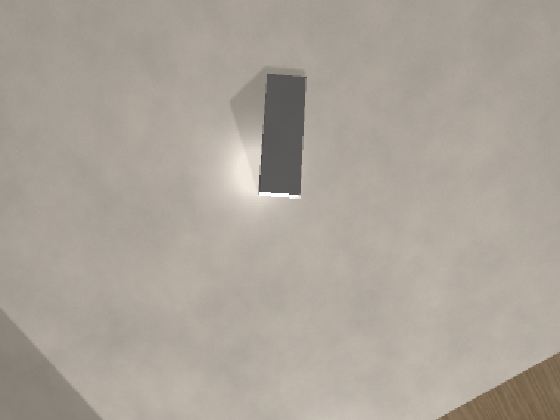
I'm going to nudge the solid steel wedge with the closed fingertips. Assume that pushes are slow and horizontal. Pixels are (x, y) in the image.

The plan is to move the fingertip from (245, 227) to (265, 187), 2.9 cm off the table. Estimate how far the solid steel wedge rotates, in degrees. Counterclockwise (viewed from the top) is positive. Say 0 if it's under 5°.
0
